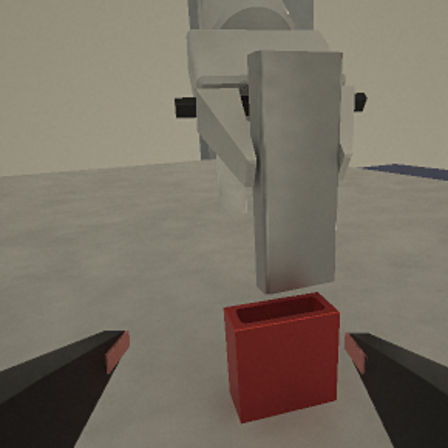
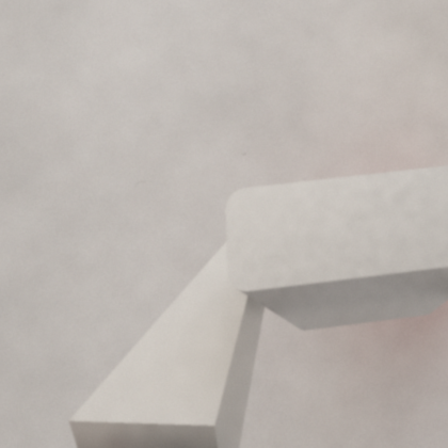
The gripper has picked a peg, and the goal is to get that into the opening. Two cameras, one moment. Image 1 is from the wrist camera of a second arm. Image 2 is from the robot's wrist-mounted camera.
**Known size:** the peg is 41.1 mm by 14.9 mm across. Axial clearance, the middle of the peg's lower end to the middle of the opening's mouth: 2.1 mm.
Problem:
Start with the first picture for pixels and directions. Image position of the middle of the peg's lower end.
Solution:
[295, 282]
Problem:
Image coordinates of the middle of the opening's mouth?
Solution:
[280, 309]
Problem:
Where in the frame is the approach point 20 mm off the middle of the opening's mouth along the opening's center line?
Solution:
[279, 270]
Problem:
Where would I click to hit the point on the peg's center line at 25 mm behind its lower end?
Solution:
[295, 238]
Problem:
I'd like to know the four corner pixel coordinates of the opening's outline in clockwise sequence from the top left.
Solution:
[233, 309], [314, 296], [327, 309], [241, 324]
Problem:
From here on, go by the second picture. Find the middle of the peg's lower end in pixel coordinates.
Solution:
[363, 295]
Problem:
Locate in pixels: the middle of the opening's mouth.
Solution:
[415, 220]
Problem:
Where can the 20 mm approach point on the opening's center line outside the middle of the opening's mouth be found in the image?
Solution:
[420, 206]
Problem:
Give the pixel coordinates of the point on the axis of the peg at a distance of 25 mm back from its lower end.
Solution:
[364, 286]
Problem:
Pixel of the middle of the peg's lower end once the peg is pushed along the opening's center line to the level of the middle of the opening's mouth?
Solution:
[363, 296]
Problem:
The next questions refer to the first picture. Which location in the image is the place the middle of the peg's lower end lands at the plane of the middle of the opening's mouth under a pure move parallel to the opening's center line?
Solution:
[295, 286]
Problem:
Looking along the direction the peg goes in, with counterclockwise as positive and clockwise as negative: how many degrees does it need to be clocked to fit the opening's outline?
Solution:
-5°
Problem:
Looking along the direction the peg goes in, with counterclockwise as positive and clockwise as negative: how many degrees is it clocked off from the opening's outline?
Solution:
5°
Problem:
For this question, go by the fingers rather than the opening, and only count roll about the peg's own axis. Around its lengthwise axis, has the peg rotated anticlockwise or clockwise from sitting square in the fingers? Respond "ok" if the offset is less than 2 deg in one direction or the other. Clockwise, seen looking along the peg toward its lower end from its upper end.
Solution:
Anticlockwise
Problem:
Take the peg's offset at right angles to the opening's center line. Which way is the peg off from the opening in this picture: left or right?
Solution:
right
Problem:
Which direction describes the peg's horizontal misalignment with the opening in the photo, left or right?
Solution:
Right
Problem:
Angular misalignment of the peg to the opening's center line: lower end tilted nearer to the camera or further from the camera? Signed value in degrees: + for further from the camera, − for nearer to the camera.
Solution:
0
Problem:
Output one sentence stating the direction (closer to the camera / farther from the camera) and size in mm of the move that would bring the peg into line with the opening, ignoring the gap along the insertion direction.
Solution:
Move it 26.6 mm closer to the camera.
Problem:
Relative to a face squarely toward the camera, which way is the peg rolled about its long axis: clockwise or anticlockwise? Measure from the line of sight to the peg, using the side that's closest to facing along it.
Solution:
Anticlockwise
